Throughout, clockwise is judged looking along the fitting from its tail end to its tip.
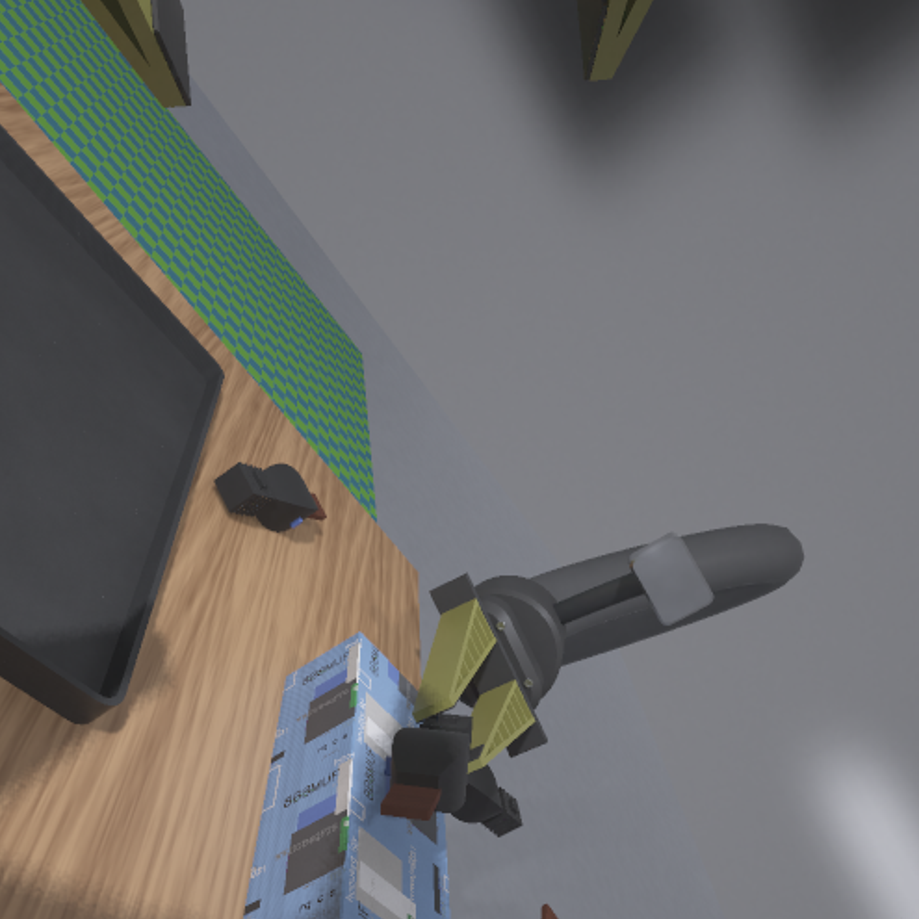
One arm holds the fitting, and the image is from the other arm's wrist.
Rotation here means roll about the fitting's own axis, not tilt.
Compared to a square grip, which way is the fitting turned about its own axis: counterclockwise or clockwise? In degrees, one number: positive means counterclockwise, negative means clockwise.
30
